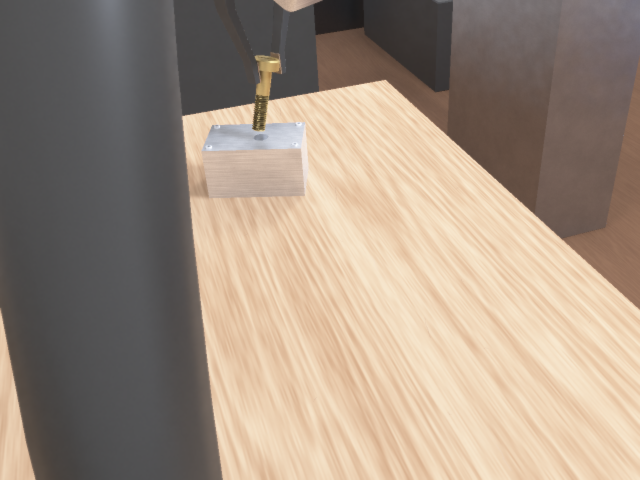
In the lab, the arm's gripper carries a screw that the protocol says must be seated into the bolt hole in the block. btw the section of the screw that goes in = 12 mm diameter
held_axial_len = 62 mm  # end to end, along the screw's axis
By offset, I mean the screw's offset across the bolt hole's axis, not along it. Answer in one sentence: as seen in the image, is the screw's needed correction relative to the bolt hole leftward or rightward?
Its needed correction is rightward.
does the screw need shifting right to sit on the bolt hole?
yes
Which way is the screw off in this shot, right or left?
It's off to the left.
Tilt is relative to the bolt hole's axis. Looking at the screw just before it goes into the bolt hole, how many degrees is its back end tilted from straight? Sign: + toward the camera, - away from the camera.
-8°
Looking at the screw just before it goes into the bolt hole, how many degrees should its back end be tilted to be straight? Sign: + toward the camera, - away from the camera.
+8°
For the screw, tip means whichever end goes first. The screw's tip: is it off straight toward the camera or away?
Toward, by 8°.
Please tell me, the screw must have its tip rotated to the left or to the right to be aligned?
To the right.
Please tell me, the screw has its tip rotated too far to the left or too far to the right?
Too far to the left.
